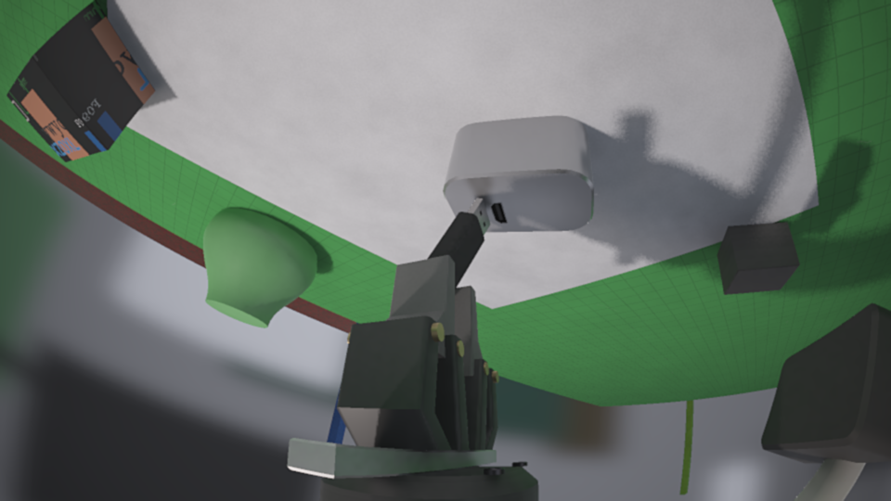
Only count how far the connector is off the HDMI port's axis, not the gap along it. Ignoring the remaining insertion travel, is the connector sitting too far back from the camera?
No.
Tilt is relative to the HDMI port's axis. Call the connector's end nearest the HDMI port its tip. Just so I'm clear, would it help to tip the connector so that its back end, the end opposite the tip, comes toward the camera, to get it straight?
No
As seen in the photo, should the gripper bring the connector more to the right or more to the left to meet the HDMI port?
It should bring it more to the right.
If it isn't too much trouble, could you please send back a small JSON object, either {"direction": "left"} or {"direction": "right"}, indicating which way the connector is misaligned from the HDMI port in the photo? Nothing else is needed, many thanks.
{"direction": "left"}
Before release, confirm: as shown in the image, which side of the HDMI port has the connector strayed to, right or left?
Left
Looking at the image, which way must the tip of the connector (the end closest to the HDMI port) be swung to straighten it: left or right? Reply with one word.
left
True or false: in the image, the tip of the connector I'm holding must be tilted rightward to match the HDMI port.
False
